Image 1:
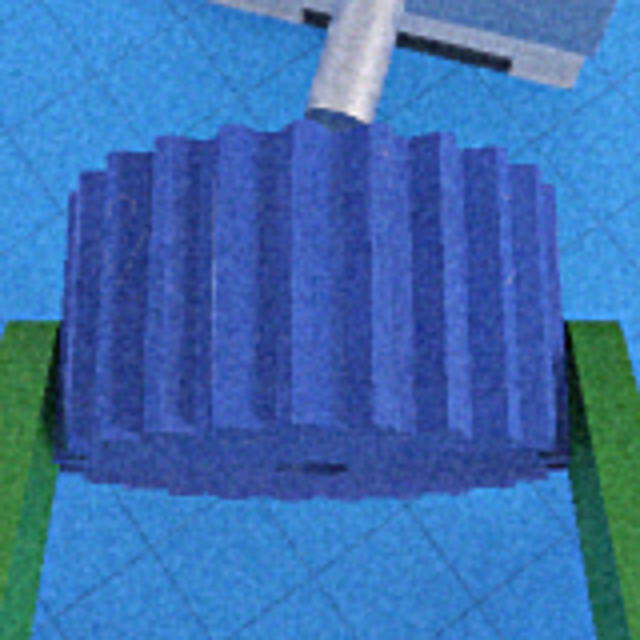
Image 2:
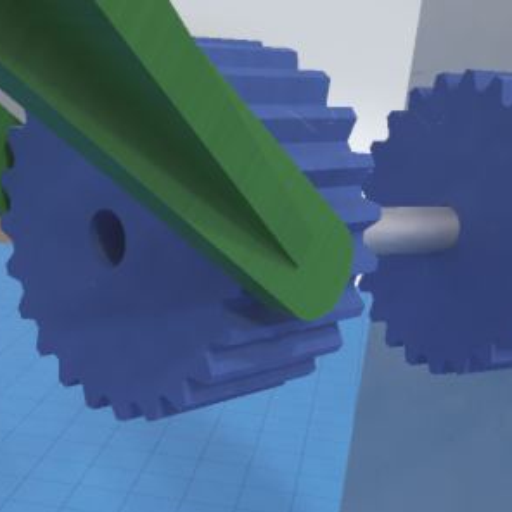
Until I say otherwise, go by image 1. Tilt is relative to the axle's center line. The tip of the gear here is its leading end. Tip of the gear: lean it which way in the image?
Right
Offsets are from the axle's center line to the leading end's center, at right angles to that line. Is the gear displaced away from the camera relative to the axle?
No
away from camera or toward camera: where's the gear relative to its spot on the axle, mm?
toward camera, 1 mm
